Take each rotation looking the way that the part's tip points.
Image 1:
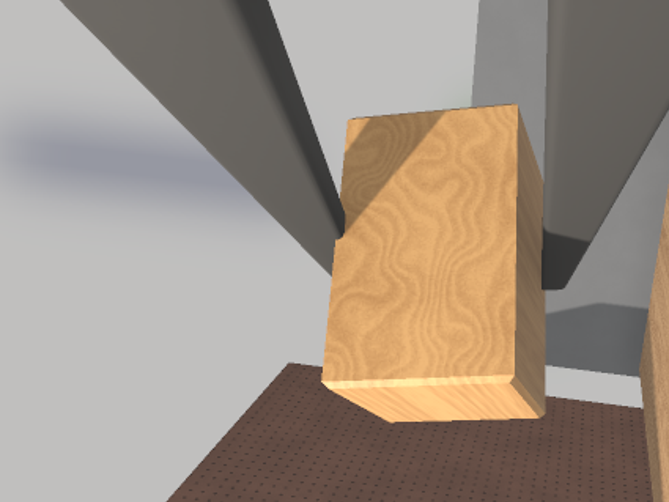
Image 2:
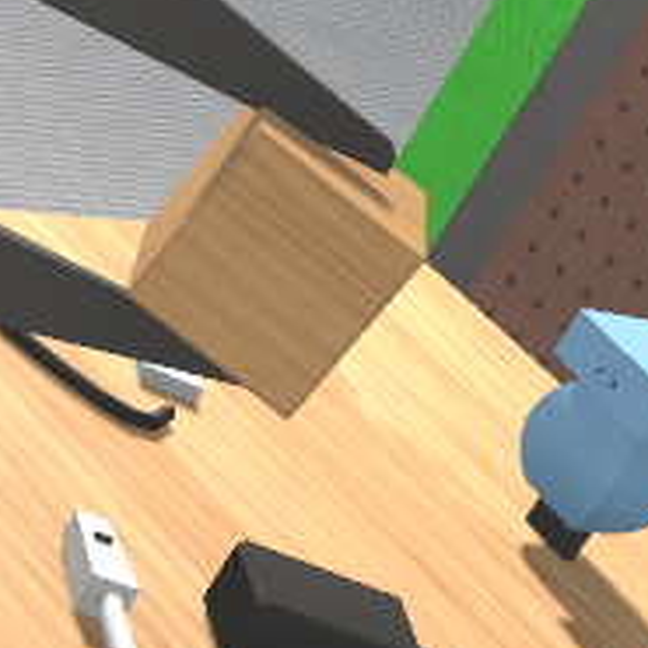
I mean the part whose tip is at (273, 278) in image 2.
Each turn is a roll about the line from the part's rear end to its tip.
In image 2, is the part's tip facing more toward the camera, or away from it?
Toward
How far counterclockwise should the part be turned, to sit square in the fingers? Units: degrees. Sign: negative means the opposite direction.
-10
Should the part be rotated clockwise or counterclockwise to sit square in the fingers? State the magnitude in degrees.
10 deg clockwise
